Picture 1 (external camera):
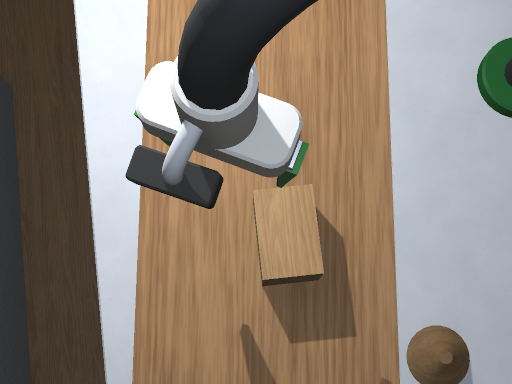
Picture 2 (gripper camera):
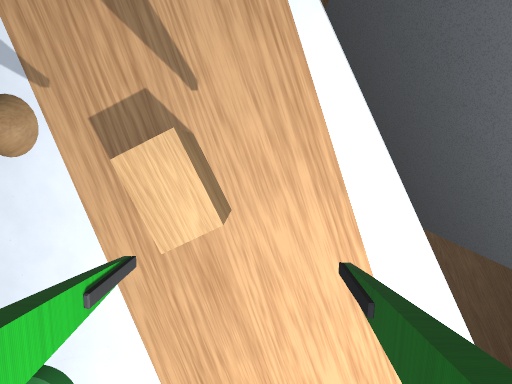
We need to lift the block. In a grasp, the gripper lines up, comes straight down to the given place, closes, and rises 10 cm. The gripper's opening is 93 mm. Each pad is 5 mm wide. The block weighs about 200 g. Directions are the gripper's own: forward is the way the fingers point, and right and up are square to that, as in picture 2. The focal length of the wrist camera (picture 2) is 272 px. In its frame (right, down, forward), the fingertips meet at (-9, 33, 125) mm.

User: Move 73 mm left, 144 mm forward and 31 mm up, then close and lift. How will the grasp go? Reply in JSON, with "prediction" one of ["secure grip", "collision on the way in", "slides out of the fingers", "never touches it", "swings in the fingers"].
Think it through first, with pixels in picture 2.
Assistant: Open fingertips: (128, 171) and (223, 173)
Their height above the table: 22 mm
Way in: clear.
The fingers overlap it by 42 mm from their tips.
Width at the pads: 69 mm
Once gripped, the pads press on it about 25° from head-on.
Weight: about 200 g
Center of mass: (178, 188), 15 mm horizontally from the middle of where it's gripped
The pads can hold that.
Answer: {"prediction": "secure grip"}
